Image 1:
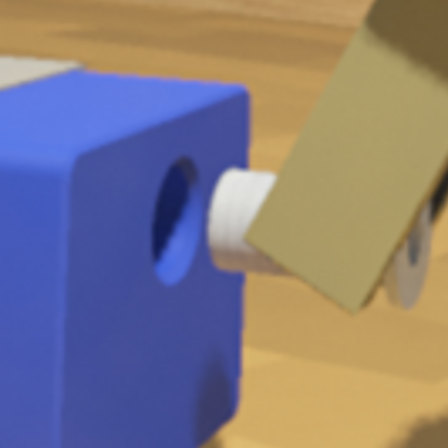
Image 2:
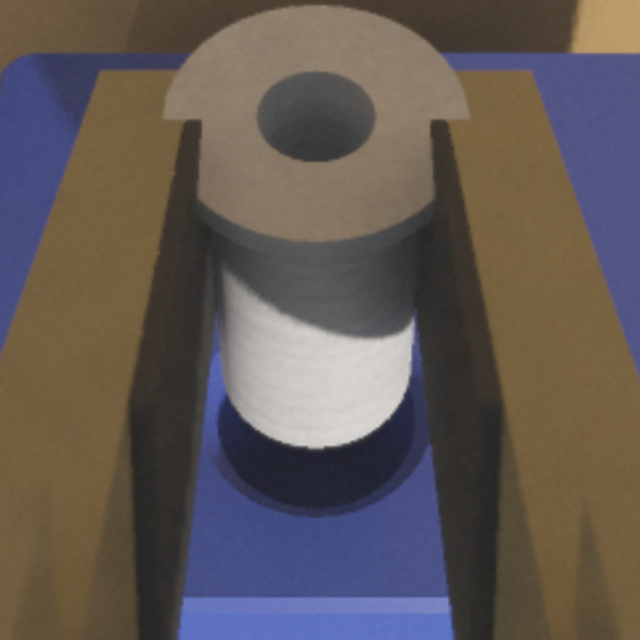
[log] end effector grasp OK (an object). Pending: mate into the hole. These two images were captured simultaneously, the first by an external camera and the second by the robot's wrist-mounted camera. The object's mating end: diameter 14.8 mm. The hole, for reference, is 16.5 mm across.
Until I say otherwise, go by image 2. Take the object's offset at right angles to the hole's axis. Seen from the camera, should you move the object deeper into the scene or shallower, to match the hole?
Deeper
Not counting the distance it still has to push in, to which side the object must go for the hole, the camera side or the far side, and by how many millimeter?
To the far side, 0.8 mm.
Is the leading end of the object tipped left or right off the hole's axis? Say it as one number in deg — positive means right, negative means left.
0
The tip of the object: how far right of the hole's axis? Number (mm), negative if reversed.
0.0
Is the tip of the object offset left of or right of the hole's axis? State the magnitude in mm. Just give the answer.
0.0 mm
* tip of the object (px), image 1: (227, 219)
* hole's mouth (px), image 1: (177, 219)
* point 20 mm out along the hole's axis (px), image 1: (300, 232)
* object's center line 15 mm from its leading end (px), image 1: (321, 229)
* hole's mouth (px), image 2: (316, 406)
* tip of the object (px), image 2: (315, 361)
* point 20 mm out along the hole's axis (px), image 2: (316, 265)
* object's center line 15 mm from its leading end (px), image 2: (315, 248)
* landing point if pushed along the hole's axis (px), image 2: (315, 415)
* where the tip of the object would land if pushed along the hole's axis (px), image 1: (178, 214)
